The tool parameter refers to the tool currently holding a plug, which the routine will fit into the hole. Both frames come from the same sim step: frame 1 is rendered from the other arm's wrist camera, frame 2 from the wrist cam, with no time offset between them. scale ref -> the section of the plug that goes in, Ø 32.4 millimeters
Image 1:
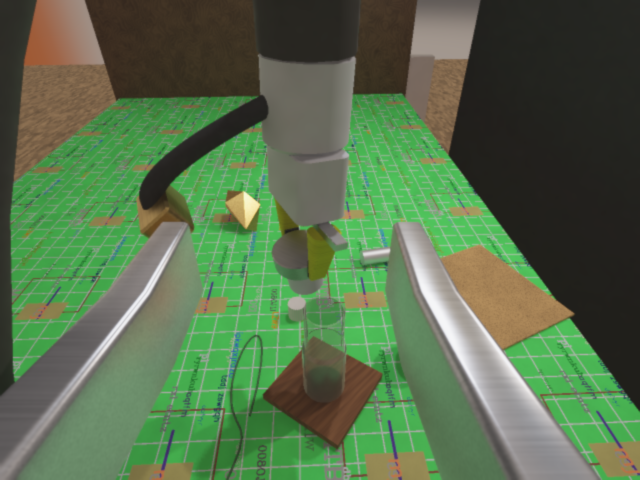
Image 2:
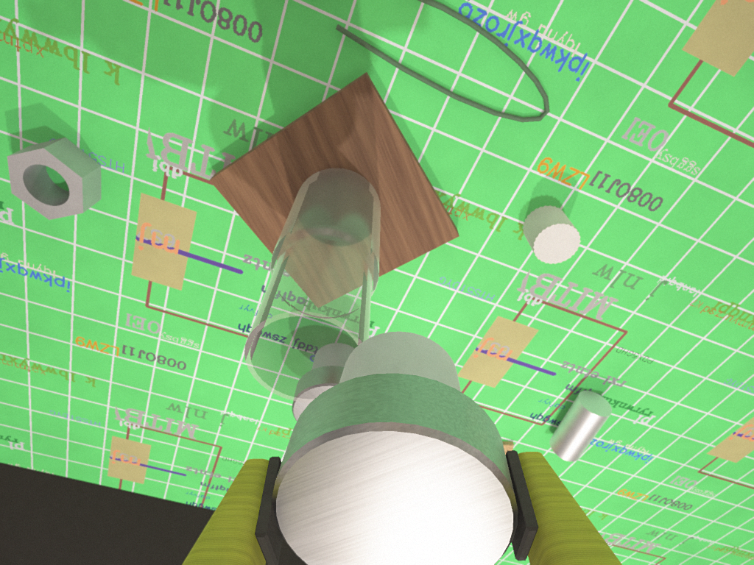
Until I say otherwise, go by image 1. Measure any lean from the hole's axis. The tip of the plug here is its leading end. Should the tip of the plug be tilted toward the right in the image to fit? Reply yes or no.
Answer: no

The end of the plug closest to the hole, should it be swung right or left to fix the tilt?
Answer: It should be swung left.

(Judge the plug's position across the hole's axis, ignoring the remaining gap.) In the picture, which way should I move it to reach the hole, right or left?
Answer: right

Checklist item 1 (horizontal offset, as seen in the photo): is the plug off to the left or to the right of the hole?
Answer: Left

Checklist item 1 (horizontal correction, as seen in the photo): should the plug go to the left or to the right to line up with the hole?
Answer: Right

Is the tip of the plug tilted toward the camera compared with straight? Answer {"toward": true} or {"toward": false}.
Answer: {"toward": false}

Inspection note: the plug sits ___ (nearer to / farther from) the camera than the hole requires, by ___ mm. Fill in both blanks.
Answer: Farther from, 23.2 mm
